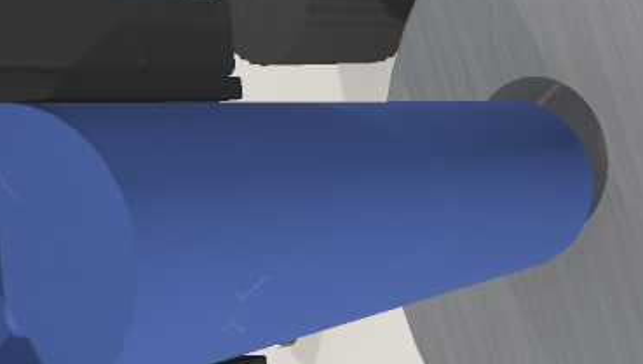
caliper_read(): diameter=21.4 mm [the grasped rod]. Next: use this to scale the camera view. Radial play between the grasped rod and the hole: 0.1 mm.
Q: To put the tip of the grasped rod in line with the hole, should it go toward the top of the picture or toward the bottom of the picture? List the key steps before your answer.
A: Tip at [515, 184], hole at [536, 159]
Gap along the axis ≈ 4.1 mm
Pushed straight in, it lands at [533, 181]
Its miss has a component of 21.3 px toward the bottom of the picture
Scale that way ≈ 7.65 px/mm
Offset = 21.3 / 7.65 = 2.8 mm
So: Up
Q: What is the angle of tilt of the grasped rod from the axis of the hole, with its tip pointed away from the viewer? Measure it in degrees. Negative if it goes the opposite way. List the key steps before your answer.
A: Tip at [515, 184]
50 mm back along its center line: [266, 222]
If it were straight, that would be at [196, 241]
The difference has a component of 66.0 px toward the viewer
At about 7.77 px/mm, that's 66.0 / 7.77 = 8.5 mm
Its rear end leans asin(8.5 / 50) = 10° that way, so its tip points away from the viewer
So: +10
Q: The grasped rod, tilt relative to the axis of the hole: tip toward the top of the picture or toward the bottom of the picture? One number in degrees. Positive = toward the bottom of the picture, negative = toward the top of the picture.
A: +1
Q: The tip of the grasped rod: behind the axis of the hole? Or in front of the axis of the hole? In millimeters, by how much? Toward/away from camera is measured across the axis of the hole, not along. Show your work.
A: Tip at [515, 184], hole at [536, 159]
Gap along the axis ≈ 4.1 mm
Pushed straight in, it lands at [533, 181]
Its miss has a component of 6.9 px away from the viewer
Scale that way ≈ 6.31 px/mm
Offset = 6.9 / 6.31 = 1.1 mm
So: 1.1 mm behind
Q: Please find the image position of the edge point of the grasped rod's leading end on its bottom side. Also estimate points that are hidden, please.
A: [528, 267]
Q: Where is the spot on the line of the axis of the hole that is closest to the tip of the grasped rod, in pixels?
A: [518, 162]
